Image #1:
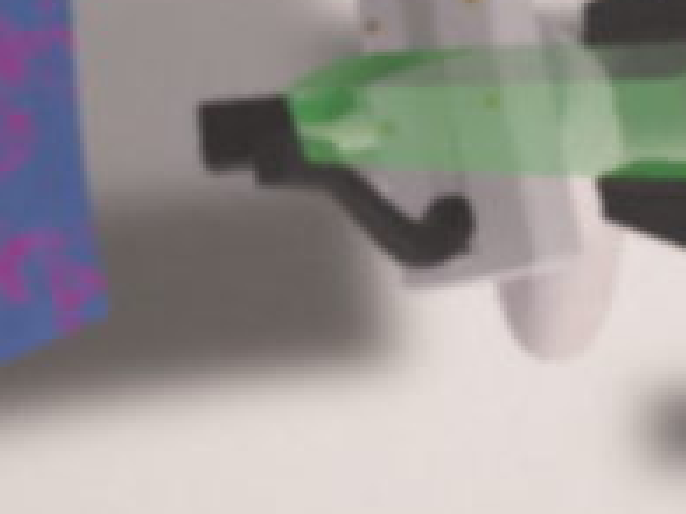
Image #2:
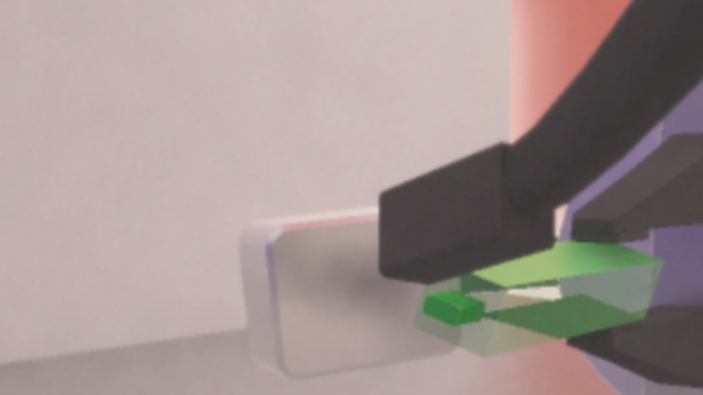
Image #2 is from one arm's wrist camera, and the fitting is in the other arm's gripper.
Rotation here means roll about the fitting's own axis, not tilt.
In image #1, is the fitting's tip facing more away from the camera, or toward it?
Away
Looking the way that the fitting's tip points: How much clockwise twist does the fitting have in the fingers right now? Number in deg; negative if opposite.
-16
